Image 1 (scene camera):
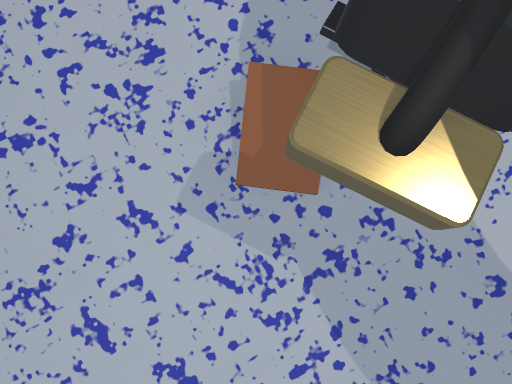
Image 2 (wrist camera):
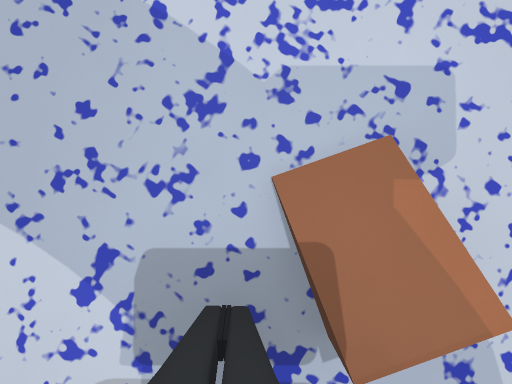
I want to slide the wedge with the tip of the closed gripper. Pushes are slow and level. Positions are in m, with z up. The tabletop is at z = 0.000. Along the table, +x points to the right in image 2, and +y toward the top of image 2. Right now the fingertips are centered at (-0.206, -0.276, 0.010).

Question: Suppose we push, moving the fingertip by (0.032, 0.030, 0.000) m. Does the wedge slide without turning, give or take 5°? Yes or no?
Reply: No

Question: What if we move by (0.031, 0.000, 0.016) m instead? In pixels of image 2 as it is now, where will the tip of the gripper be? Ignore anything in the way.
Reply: (320, 336)

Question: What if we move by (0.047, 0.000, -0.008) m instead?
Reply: (345, 307)
